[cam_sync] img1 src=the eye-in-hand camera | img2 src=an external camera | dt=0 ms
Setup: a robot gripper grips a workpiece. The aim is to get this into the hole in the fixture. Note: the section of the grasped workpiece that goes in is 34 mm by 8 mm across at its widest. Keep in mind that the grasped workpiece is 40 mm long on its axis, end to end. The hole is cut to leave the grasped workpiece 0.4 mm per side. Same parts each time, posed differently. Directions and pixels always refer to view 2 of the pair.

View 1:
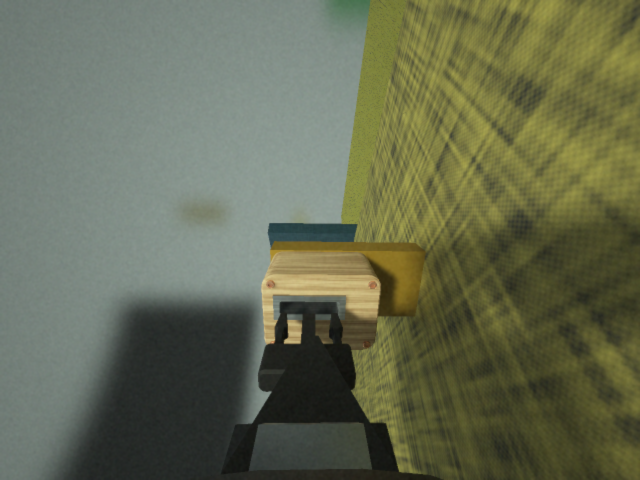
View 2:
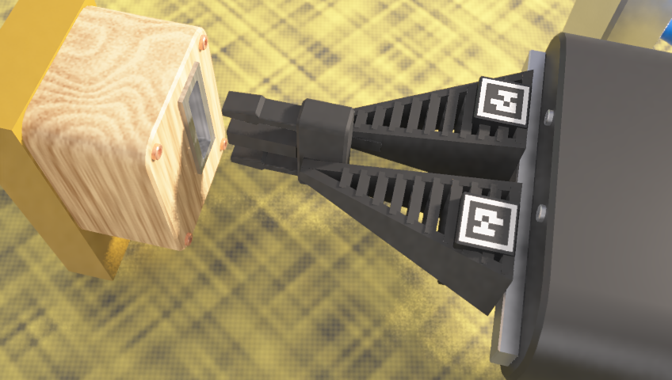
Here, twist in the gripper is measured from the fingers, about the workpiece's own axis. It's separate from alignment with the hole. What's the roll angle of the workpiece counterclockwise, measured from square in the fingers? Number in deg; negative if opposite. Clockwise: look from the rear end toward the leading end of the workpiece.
0
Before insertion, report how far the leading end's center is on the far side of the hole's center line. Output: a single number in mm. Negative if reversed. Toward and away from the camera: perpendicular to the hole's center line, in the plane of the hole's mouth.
0.0
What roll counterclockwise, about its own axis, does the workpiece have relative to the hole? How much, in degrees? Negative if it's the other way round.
0
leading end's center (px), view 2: (230, 128)
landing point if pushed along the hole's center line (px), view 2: (200, 121)
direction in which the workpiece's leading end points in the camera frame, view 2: [-0.98, -0.21, 0.07]
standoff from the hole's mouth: 10.1 mm

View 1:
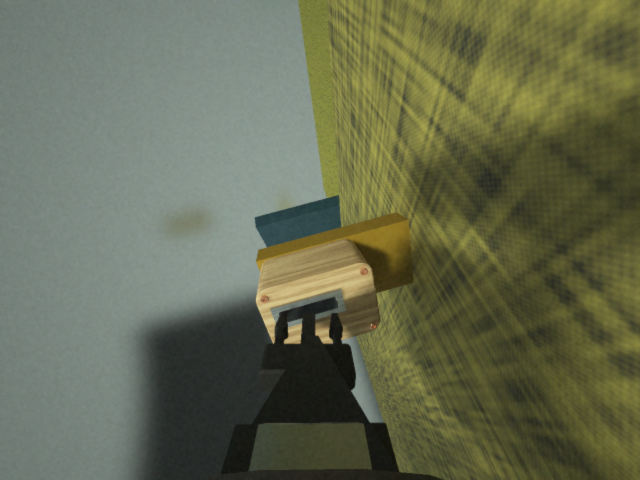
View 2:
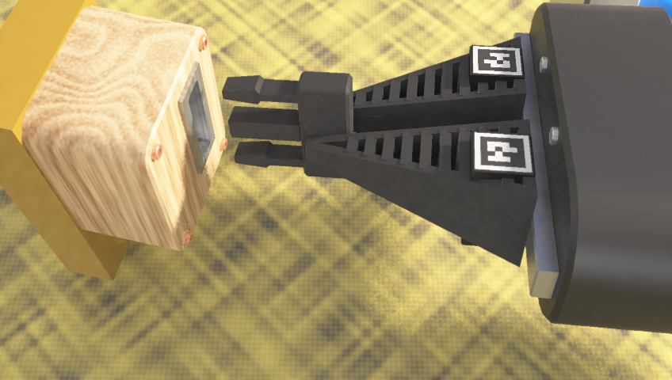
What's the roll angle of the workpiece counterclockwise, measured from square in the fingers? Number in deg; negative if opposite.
0
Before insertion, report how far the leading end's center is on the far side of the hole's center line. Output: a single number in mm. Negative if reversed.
0.7
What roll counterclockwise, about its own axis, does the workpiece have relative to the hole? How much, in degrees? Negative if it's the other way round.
-15
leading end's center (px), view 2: (231, 121)
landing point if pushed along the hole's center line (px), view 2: (202, 115)
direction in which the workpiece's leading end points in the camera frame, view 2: [-0.99, -0.07, 0.11]
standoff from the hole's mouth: 10.0 mm
